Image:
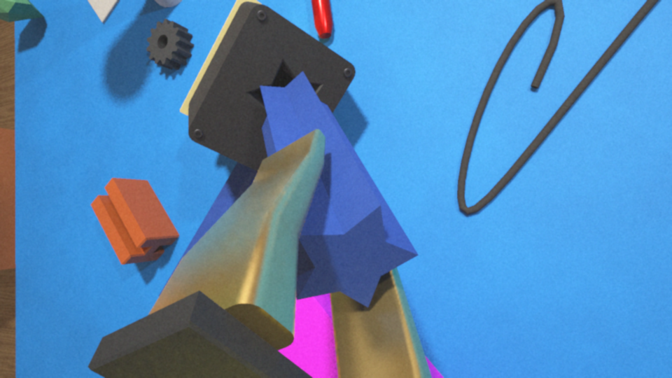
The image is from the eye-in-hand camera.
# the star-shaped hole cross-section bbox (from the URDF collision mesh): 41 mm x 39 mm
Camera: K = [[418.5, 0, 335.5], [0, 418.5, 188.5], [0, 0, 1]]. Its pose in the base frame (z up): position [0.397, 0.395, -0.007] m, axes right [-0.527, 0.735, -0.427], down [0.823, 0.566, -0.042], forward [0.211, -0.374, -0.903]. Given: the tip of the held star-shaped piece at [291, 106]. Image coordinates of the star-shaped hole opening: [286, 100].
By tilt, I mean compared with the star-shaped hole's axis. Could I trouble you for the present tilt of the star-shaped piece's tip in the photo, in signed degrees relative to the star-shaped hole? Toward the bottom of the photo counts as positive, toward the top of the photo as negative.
-5.8°
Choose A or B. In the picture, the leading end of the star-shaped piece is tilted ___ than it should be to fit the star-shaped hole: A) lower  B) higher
B
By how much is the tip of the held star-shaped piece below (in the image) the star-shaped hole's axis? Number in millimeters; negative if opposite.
-0.2
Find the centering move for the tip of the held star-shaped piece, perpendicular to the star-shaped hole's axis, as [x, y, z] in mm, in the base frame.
[0.0, 0.2, -0.3]
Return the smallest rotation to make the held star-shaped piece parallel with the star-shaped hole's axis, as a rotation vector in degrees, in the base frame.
[0, -5, 6]
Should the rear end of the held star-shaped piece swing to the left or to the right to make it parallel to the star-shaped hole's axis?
right
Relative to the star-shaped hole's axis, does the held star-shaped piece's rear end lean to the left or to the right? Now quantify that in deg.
left, 4.3 deg
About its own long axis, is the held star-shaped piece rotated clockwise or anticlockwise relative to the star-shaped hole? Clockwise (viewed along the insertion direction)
clockwise
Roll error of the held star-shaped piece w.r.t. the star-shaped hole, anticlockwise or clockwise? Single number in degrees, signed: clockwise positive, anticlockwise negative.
21.8
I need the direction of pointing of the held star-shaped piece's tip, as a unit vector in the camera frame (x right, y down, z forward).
[-0.23, -0.51, 0.83]
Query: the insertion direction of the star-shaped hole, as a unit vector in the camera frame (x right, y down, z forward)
[-0.30, -0.41, 0.86]
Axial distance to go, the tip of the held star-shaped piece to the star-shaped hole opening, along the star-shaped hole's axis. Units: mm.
13.4 mm
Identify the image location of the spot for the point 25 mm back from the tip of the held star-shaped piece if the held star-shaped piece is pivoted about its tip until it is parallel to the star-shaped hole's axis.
[301, 118]
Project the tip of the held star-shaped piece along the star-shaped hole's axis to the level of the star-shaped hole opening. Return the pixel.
[286, 100]
